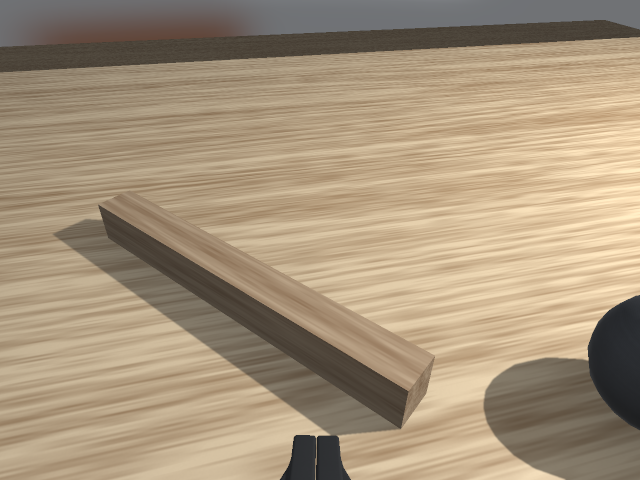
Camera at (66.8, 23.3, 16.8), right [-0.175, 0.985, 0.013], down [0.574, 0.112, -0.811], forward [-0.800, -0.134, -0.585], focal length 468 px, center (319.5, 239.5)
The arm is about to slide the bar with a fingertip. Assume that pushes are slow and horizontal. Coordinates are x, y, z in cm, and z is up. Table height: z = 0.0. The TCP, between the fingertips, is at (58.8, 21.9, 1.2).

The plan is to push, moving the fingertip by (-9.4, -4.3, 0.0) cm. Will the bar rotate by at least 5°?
Yes

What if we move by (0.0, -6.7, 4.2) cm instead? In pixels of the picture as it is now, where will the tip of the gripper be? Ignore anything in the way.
(98, 362)

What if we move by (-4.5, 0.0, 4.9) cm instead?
(340, 276)

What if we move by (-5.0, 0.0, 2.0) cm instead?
(339, 325)

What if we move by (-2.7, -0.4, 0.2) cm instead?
(317, 400)

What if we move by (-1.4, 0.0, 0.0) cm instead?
(323, 435)

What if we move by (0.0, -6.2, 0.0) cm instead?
(143, 443)
